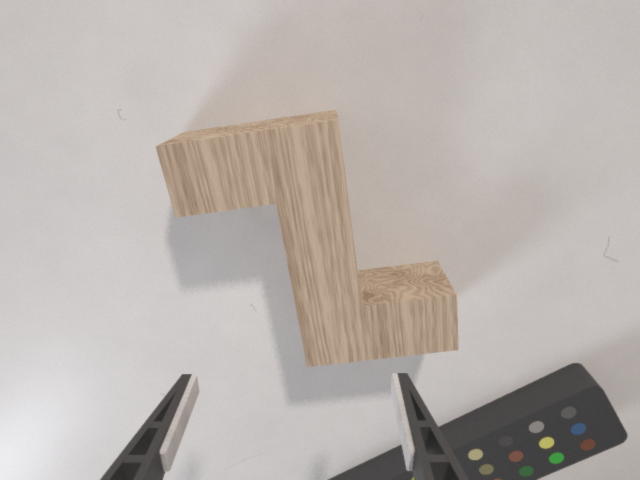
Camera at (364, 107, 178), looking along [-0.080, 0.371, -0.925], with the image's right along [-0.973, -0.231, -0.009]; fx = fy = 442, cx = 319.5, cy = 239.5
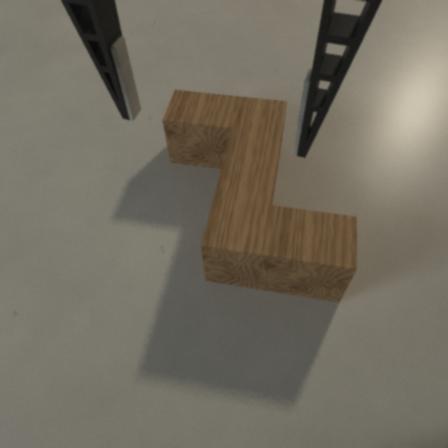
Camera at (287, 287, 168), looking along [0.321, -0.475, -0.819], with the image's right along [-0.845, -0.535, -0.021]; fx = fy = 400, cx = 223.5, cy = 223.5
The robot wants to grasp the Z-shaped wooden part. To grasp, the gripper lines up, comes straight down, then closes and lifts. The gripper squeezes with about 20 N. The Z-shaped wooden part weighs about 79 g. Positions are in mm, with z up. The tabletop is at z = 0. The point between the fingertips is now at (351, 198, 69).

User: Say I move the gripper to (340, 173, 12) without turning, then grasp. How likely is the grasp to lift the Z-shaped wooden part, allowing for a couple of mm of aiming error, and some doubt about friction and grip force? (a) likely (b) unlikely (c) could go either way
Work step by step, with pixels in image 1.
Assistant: Open fingertips: (271, 245) and (415, 244)
Their height above the table: 12 mm
Way in: clear.
The fingers overlap it by 19 mm from their tips.
Width at the pads: 25 mm
Once gripped, the pads press on it about 5° from head-on.
Weight: about 79 g
Center of mass: (321, 241), 3 mm horizontally from the middle of where it's gripped
The pads can hold that.
Answer: a
